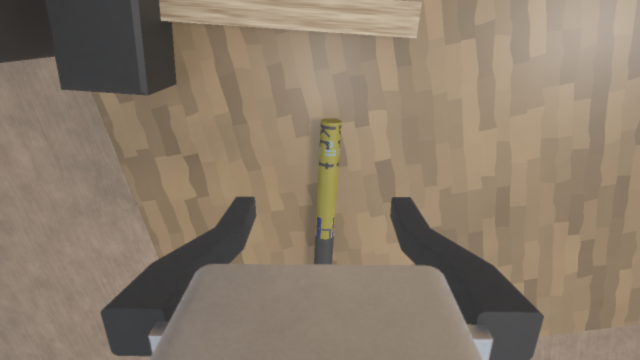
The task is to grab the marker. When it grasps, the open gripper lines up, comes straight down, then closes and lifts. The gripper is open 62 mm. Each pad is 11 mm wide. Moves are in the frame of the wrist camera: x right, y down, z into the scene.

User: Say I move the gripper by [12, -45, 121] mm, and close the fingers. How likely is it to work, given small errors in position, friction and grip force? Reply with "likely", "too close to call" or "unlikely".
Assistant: too close to call

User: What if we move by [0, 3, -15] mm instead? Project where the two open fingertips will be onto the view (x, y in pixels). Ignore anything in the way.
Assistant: [249, 217] and [397, 218]

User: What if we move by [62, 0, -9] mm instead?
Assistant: [393, 208] and [536, 209]

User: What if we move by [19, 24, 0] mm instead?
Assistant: [296, 259] and [431, 259]

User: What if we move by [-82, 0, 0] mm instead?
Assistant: [78, 207] and [212, 207]

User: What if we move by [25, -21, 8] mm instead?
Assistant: [311, 162] and [440, 163]

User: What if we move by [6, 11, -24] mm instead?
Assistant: [260, 238] and [417, 239]

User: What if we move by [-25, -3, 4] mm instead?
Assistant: [203, 199] and [334, 199]
